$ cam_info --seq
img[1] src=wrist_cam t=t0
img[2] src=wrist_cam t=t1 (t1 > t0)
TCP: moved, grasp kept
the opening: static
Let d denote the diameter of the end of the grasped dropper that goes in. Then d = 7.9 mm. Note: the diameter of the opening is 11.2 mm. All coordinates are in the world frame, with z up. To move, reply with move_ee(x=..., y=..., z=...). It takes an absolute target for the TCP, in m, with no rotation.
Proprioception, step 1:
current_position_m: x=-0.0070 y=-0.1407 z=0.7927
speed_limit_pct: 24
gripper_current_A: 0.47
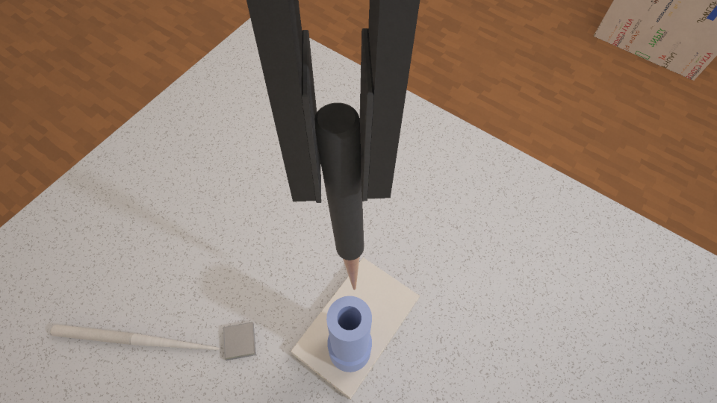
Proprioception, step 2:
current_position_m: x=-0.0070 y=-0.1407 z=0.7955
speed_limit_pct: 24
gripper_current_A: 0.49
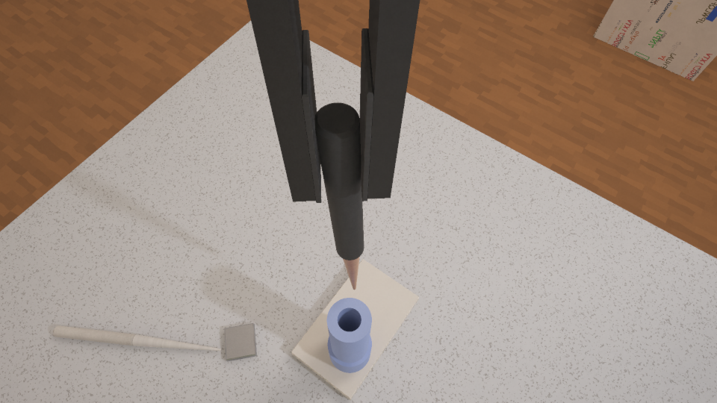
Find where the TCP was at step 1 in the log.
x=-0.0070 y=-0.1407 z=0.7927
